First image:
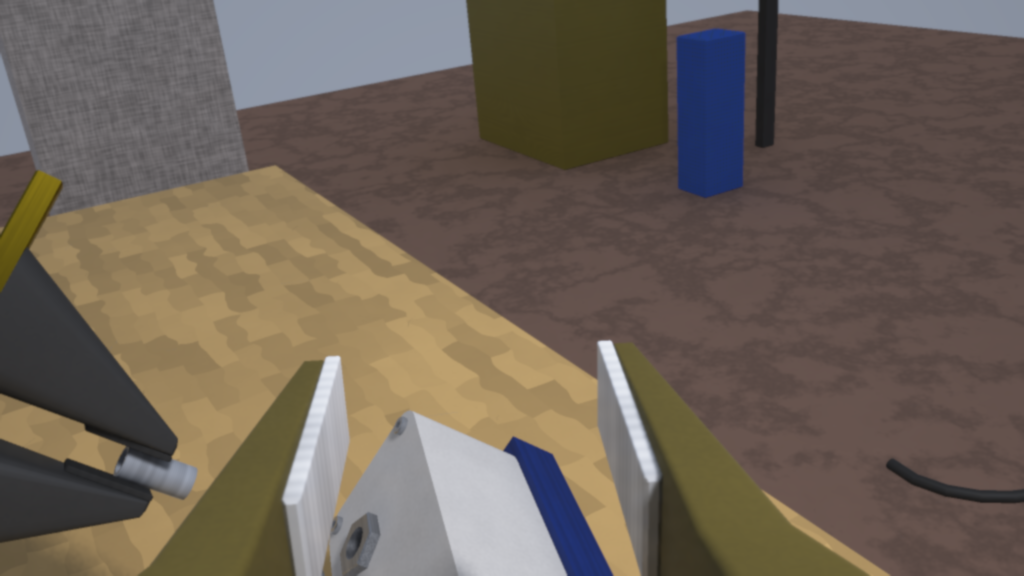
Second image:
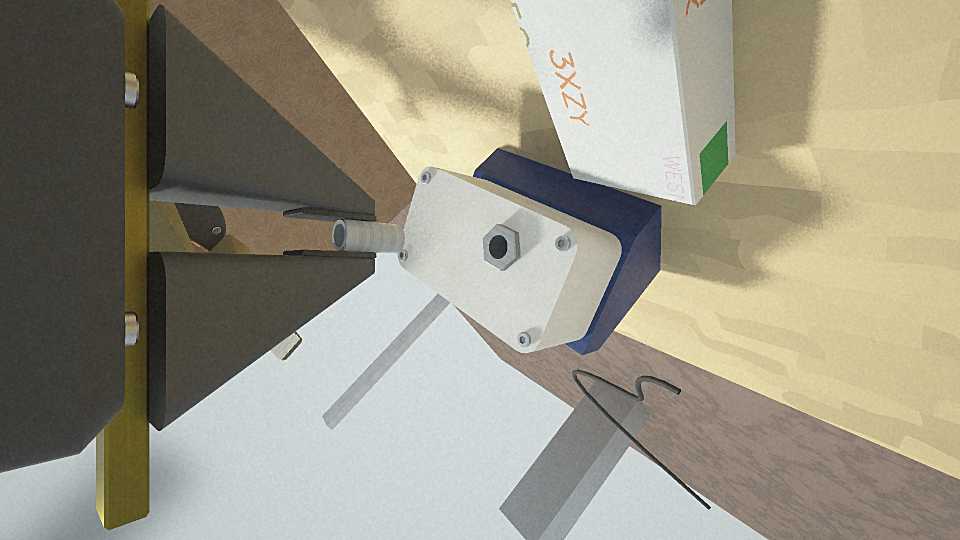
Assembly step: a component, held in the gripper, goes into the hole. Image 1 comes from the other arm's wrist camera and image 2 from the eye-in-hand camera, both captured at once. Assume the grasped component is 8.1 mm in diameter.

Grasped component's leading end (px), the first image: (189, 483)
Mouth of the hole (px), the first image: (354, 543)
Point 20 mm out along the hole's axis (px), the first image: (284, 517)
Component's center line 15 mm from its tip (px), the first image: (128, 462)
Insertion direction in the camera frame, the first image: [0.81, 0.43, 0.39]
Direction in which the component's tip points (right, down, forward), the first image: [0.78, 0.42, 0.46]
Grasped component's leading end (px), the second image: (396, 239)
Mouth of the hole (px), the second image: (498, 247)
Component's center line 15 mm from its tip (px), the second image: (345, 235)
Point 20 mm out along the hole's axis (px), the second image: (459, 244)
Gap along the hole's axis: 44.9 mm
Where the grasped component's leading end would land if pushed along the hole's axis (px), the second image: (498, 246)
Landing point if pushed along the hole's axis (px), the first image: (353, 543)
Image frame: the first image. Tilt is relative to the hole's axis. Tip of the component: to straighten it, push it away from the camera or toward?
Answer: Toward
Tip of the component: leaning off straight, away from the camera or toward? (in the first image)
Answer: Away
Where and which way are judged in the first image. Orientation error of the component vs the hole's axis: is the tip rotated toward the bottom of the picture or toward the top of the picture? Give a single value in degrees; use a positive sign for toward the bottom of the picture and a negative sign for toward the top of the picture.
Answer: -1
